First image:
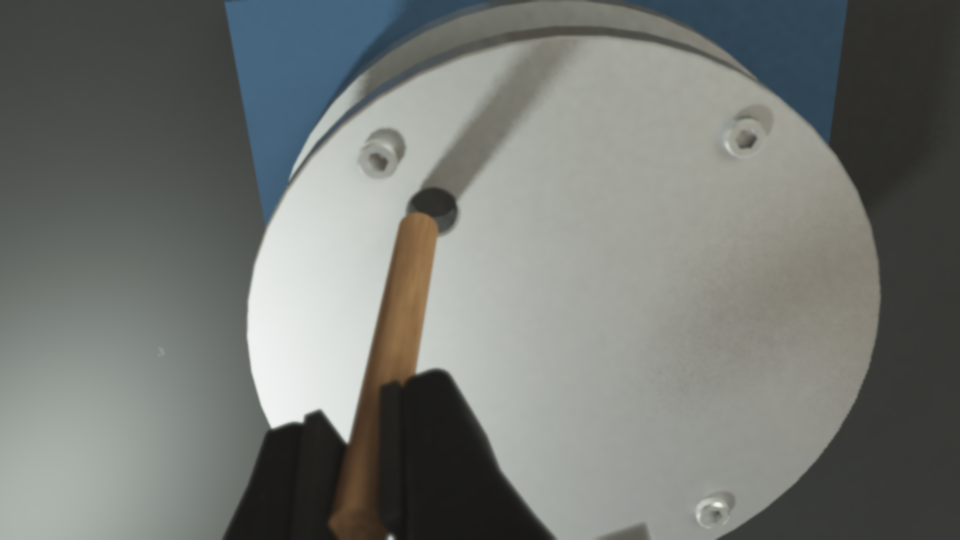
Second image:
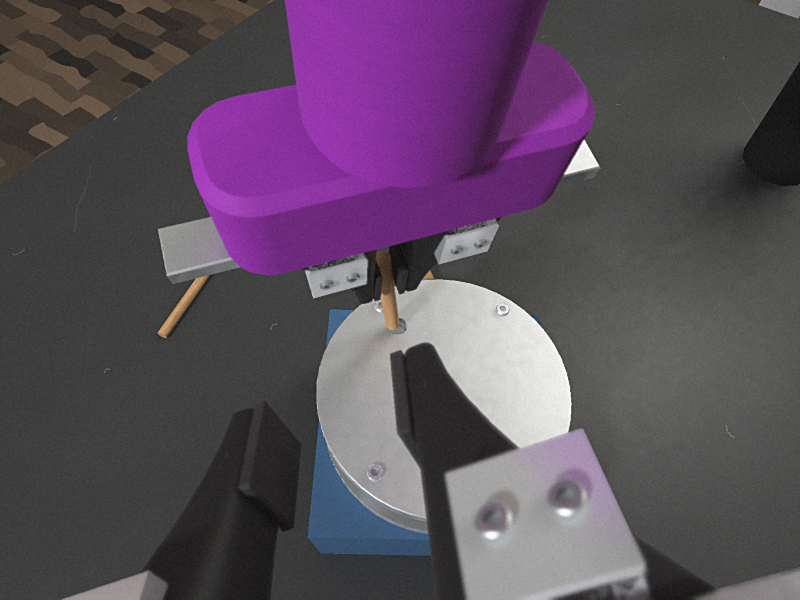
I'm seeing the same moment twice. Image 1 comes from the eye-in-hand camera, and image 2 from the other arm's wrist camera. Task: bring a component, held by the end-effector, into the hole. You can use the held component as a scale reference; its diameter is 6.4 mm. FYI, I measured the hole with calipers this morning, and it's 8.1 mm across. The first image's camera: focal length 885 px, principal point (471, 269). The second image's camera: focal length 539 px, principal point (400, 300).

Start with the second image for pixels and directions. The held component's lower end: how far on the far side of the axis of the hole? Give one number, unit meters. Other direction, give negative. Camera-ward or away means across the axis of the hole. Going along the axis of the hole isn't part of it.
-0.0010
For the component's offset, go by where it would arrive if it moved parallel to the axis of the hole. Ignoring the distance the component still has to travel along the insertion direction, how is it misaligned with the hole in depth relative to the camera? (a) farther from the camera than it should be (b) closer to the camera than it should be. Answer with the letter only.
b
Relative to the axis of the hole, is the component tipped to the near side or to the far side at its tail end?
near side
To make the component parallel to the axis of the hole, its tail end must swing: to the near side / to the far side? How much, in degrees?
6° to the far side
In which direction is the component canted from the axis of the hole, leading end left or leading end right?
right
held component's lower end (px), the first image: (418, 230)
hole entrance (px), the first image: (433, 212)
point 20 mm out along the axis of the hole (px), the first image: (430, 268)
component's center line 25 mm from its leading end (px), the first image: (399, 324)
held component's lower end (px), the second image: (392, 323)
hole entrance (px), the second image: (397, 326)
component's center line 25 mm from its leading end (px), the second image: (388, 300)
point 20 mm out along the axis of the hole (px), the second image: (398, 304)
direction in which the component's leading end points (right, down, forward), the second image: [0.05, 0.43, 0.90]
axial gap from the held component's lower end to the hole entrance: 0.0042 m
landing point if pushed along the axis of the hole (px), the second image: (392, 328)
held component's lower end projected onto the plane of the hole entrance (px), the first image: (419, 219)
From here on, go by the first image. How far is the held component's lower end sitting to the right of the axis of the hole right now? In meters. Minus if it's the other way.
-0.0022
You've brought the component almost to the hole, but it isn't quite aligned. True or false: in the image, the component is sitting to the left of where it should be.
True
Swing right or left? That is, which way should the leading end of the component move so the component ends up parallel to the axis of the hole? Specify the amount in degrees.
3° left
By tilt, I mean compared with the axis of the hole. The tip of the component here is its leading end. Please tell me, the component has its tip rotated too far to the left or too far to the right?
Too far to the right.
